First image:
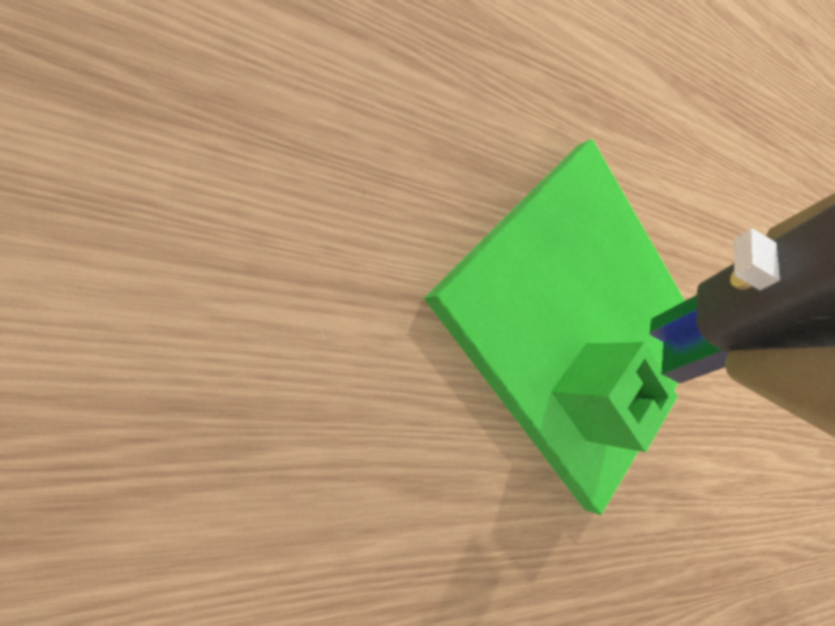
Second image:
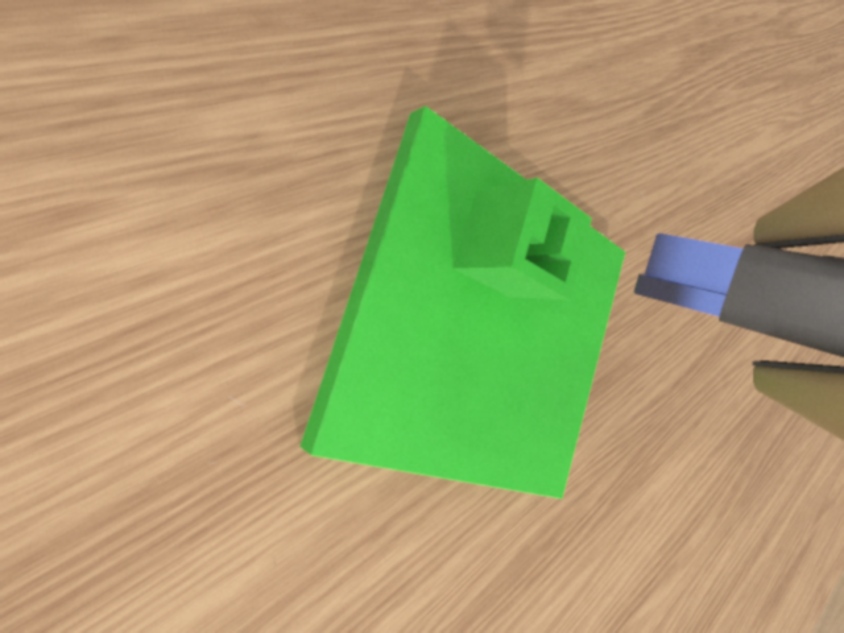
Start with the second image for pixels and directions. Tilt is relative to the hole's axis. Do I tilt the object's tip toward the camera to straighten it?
No.

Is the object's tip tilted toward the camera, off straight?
Yes.

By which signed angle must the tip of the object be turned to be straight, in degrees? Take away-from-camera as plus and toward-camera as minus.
+15°

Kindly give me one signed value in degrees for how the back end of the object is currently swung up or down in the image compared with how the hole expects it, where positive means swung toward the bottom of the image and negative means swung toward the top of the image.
+15°

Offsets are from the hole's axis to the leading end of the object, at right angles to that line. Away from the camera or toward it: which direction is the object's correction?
Toward the camera.

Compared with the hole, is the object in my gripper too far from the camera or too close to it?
It's too far from the camera.

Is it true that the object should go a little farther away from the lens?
No

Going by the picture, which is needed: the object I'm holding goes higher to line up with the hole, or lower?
higher

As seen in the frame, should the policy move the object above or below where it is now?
Above

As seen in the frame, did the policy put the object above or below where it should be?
Below
